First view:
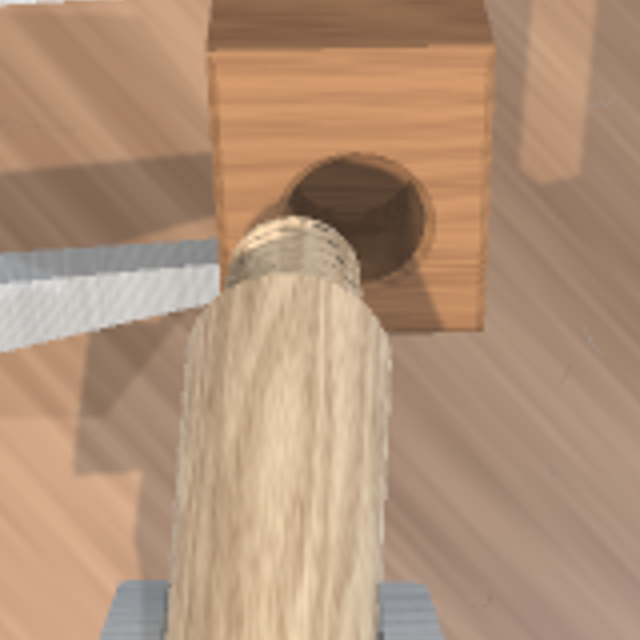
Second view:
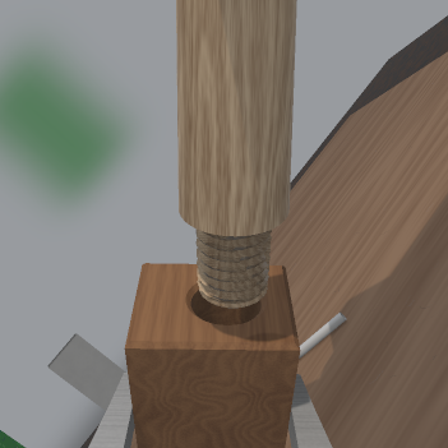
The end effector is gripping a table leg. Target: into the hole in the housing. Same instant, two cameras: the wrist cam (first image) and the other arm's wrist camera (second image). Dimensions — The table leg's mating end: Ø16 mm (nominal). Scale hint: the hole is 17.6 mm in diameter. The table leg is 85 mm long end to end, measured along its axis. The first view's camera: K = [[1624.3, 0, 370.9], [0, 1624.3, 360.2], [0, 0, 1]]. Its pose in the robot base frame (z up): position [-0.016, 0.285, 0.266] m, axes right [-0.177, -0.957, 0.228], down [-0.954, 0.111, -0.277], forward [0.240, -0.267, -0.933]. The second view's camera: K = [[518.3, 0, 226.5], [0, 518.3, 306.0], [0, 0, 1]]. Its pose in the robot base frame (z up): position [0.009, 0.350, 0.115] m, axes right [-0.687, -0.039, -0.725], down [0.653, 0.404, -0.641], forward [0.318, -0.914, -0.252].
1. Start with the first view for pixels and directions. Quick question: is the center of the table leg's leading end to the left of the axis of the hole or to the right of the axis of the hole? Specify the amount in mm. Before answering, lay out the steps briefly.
Tip at [293, 273], hole at [354, 226]
Gap along the axis ≈ 9.0 mm
Pushed straight in, it lands at [294, 236]
Its miss has a component of 61.1 px to the left
Scale that way ≈ 8.15 px/mm
Offset = 61.1 / 8.15 = 7.5 mm
Final answer: Left, 7.5 mm

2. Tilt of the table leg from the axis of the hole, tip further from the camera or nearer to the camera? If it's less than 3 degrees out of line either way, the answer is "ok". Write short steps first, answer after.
If it were straight, the table leg would be seen about 30° from end-on
It's seen about 29° from end-on
Its rear end leans 30 - 29 = 1° nearer to the camera, so its tip points further from the camera
Final answer: ok

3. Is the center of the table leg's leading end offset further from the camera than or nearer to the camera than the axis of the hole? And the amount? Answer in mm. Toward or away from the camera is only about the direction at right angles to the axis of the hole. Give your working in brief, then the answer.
The first view: tip at [293, 273], hole at [354, 226]
The second view: tip at [232, 287], hole at [226, 299]
Let g be the gap along the axis, d the offset away from the first view's camera, and s the offset to the right in the first view
s ≈ -7.5 mm
In the first view it looks 5.0 mm out along the axis: 0.48 g + 0.88 d + 0.03 s = 5.0
In the second view it looks 2.6 mm out along the axis: 0.79 g + 0.02 d + 0.61 s = 2.6
Solving: g = 9.1 mm, d = 1.0 mm
Final answer: Further, 1.0 mm
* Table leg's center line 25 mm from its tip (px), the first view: [287, 387]
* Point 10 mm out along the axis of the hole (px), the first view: [357, 267]
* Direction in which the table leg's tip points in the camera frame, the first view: [-0.01, -0.52, 0.85]
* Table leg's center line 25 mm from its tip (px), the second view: [234, 185]
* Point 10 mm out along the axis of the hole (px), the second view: [227, 265]
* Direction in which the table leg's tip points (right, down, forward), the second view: [0.00, 0.77, 0.64]
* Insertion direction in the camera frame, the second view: [-0.03, 0.78, 0.62]
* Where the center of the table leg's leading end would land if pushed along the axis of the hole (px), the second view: [231, 318]
